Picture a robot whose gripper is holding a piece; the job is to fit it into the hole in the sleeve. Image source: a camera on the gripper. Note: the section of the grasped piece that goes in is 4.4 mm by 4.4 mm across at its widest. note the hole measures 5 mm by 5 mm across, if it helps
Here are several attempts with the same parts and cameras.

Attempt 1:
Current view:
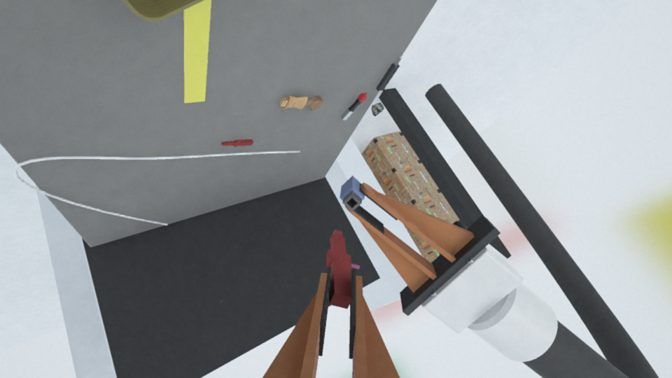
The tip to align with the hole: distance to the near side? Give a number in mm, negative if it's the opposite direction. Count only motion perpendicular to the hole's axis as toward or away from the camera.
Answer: 7.5
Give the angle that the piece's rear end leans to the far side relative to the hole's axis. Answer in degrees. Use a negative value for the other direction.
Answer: 4
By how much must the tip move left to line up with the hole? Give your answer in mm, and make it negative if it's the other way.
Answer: -7.4
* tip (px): (337, 233)

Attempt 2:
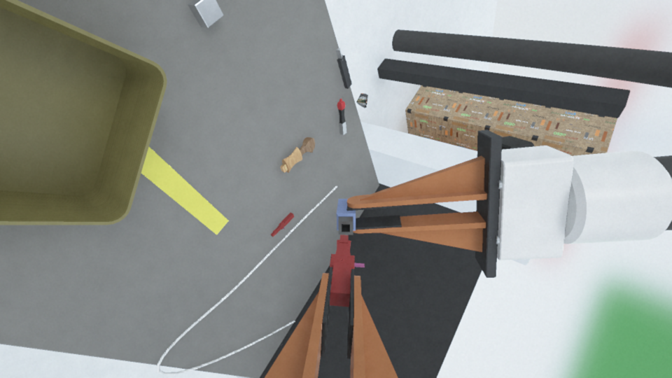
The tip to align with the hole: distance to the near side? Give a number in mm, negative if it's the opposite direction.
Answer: 1.1
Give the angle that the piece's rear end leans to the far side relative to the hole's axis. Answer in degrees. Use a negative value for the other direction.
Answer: 0
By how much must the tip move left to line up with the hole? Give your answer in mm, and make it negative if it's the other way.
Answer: -0.5
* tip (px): (344, 237)
